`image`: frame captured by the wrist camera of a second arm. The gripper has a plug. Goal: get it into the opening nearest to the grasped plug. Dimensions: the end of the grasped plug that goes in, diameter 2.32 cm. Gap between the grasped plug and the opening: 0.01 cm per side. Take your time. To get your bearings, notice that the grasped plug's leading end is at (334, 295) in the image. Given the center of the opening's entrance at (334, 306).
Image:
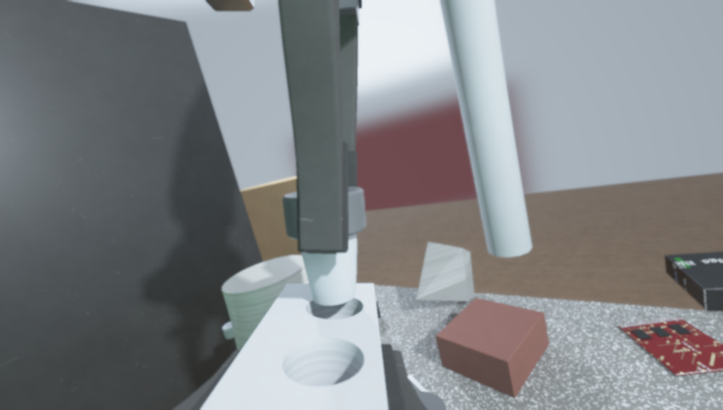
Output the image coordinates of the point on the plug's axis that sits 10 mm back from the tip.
(331, 272)

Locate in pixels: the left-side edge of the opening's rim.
(305, 307)

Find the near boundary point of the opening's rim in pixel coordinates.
(335, 319)

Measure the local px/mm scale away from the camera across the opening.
1.0

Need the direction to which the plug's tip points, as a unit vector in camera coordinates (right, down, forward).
[0.09, 0.98, 0.15]

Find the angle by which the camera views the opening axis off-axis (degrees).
67°

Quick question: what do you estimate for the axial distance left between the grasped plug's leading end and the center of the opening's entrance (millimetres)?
2.4 mm

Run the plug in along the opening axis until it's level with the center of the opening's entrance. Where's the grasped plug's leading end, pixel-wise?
(334, 300)

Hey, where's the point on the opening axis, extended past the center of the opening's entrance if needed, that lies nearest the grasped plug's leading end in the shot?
(334, 300)

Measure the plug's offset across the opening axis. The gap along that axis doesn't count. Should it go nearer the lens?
Yes

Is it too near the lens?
No

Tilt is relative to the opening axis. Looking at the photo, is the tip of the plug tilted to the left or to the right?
To the right.

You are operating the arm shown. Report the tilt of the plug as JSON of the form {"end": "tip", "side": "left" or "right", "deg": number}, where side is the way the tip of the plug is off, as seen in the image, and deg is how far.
{"end": "tip", "side": "right", "deg": 5}
